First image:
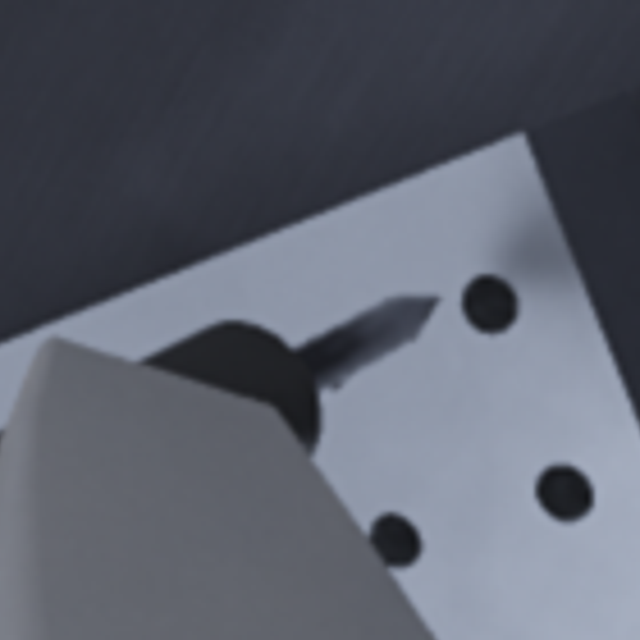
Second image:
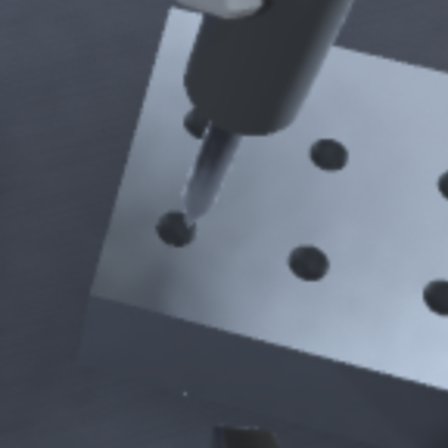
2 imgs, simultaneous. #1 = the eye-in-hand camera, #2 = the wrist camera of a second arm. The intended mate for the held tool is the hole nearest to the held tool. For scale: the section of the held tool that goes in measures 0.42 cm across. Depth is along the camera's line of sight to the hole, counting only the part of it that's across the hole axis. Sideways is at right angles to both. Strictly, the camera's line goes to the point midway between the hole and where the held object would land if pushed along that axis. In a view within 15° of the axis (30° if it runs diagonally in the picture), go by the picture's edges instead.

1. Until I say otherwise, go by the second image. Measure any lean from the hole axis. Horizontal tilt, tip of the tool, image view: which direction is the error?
Left
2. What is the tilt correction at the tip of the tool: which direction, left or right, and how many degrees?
Right, 3.0°
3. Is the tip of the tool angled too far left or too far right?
Too far left
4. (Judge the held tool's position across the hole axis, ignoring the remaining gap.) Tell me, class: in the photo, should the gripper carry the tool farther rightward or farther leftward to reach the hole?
It should carry it farther leftward.
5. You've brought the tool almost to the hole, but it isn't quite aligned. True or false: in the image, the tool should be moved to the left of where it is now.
True
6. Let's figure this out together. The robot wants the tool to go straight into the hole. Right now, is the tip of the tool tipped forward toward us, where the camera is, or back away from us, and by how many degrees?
Forward toward us, 1.9 degrees.
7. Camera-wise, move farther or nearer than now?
Farther
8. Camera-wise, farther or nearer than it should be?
Nearer
